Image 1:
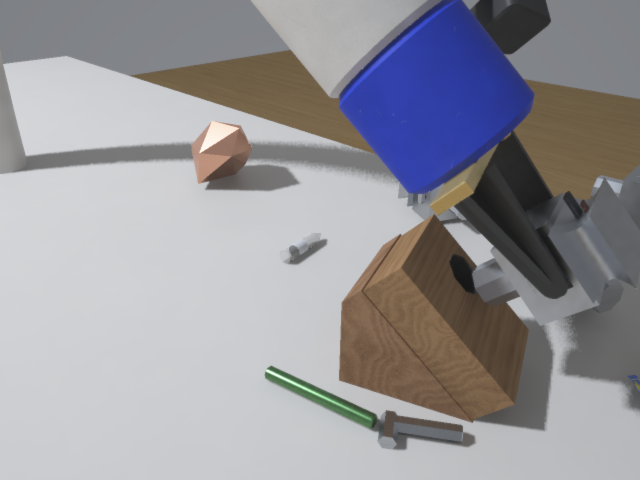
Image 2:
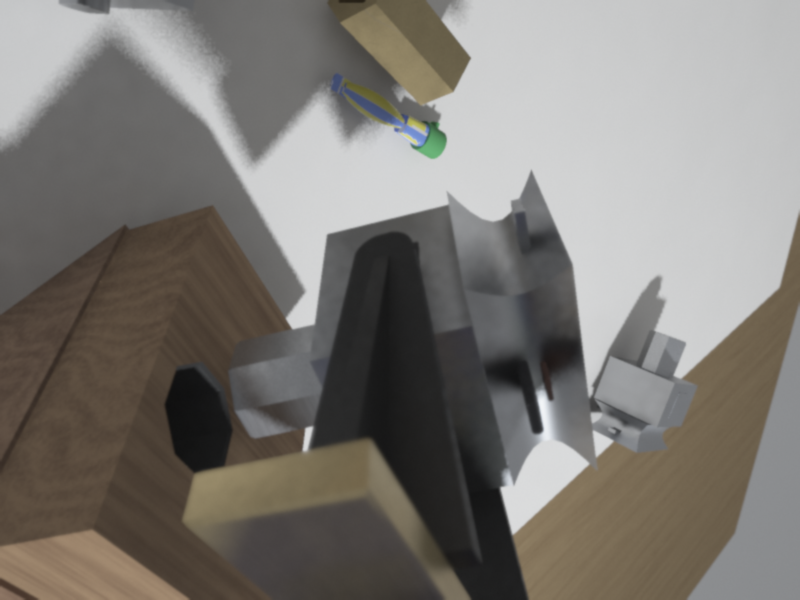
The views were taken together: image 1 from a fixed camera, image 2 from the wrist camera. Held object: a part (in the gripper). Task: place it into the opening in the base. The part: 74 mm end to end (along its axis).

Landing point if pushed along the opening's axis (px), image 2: (222, 396)
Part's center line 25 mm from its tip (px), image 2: (351, 368)
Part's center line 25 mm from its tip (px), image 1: (525, 268)

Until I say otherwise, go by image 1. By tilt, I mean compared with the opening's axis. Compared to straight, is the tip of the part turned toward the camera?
No
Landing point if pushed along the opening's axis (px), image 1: (474, 292)
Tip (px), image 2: (250, 389)
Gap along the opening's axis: 7.5 mm

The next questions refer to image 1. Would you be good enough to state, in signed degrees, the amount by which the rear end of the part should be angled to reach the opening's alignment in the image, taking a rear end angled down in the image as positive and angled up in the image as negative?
-4°

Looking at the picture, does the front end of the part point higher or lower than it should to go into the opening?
higher
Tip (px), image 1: (485, 286)
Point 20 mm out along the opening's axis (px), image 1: (494, 257)

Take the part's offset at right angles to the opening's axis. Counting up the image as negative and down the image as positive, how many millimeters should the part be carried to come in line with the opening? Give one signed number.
-11.4 mm

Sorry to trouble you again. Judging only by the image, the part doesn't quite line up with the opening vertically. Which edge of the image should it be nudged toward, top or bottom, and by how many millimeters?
Top, 11.4 mm
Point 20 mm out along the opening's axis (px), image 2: (283, 400)
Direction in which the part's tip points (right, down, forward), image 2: [-0.97, 0.22, 0.13]
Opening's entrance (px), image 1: (464, 273)
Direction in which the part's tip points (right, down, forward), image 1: [-0.65, 0.41, 0.64]
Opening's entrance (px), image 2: (201, 418)
